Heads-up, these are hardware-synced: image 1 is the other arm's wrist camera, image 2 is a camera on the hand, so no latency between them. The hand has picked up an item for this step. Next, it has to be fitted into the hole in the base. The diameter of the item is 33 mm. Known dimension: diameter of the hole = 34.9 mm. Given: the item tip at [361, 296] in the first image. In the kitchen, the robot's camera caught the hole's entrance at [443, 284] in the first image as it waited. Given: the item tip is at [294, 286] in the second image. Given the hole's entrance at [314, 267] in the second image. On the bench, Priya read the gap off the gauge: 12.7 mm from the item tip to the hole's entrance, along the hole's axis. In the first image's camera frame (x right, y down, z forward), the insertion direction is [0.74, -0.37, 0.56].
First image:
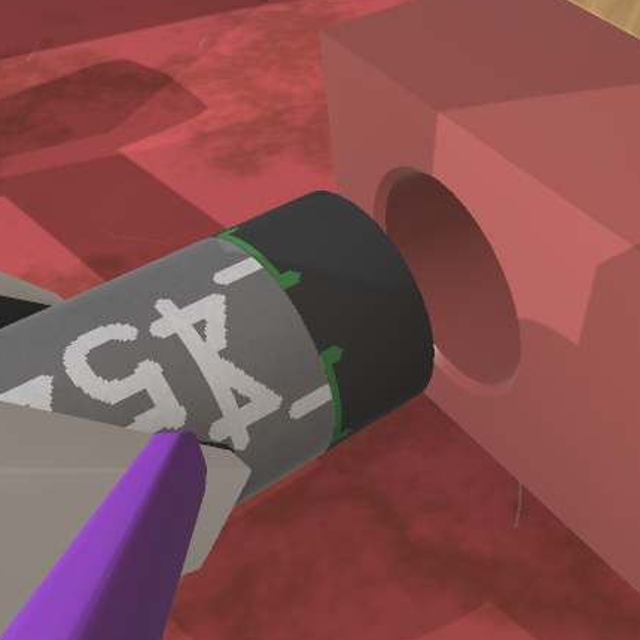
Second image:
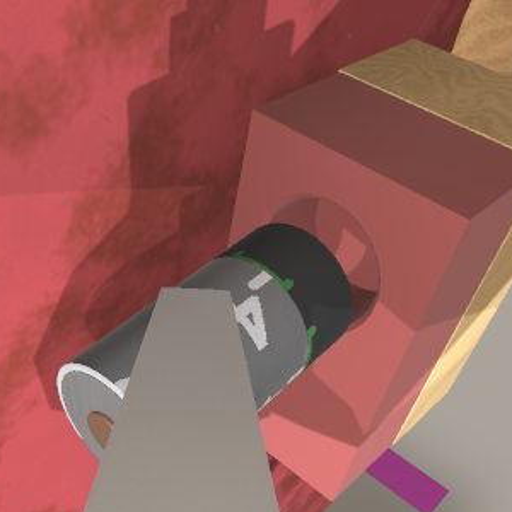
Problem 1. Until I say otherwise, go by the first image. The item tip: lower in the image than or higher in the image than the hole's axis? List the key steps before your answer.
Leading end at [361, 296], hole at [443, 284]
Gap along the axis ≈ 12.7 mm
Pushed straight in, it lands at [434, 262]
Its miss has a component of 23.3 px toward the top of the picture
Scale that way ≈ 6.67 px/mm
Offset = 23.3 / 6.67 = 3.5 mm
=> Higher
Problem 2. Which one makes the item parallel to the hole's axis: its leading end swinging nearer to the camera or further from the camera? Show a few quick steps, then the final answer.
If it were straight, the item would be seen about 68° from end-on
It's seen about 63° from end-on
Its back end leans 68 - 63 = 5° nearer to the camera, so its leading end points further from the camera
=> Nearer
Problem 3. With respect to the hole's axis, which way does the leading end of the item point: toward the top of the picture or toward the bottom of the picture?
Up
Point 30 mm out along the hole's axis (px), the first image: [262, 370]
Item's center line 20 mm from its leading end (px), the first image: [240, 359]
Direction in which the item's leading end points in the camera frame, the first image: [0.68, -0.39, 0.62]
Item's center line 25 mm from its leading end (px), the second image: [226, 340]
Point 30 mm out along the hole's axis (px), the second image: [237, 317]
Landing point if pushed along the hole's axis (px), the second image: [325, 266]
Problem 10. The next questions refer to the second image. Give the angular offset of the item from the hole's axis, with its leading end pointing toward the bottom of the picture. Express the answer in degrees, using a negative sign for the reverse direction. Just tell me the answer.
-4
